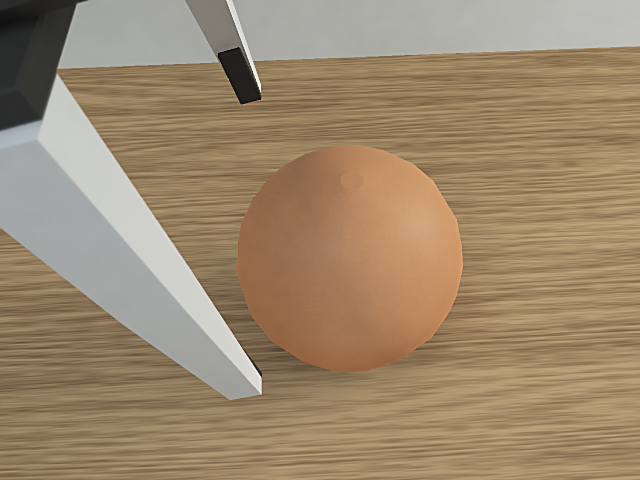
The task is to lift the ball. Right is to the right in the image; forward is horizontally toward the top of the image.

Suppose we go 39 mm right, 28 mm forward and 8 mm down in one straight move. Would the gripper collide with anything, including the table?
Yes.
